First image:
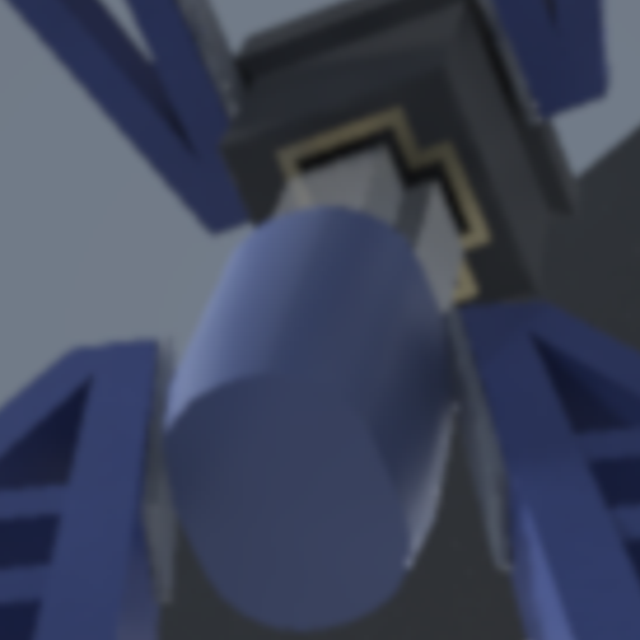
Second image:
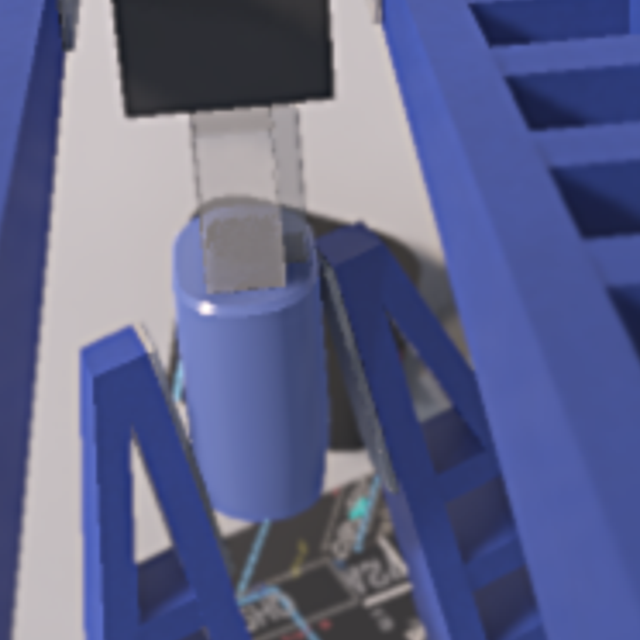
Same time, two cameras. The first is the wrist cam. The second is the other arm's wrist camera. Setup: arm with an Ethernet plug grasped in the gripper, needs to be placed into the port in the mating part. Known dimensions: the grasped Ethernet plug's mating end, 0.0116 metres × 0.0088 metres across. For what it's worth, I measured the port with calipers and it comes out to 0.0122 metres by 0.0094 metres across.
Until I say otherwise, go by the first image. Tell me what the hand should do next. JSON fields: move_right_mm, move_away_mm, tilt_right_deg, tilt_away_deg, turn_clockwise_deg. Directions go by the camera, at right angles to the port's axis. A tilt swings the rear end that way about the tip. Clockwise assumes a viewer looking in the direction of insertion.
{"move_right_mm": 0.0, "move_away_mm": 0.0, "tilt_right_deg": 0, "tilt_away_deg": 0, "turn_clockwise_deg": 0}
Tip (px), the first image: (371, 240)
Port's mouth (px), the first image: (377, 223)
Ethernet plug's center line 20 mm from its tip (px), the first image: (331, 365)
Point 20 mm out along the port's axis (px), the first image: (338, 343)
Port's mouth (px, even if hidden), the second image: (226, 62)
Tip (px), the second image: (229, 97)
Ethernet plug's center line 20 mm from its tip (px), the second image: (247, 302)
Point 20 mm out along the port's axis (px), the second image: (244, 270)
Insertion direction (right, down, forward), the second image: [-0.07, -0.93, -0.37]
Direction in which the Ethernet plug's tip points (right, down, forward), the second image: [-0.07, -0.93, -0.36]
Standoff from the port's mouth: 3.2 mm
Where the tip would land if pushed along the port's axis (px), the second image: (226, 62)
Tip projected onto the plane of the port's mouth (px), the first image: (377, 223)
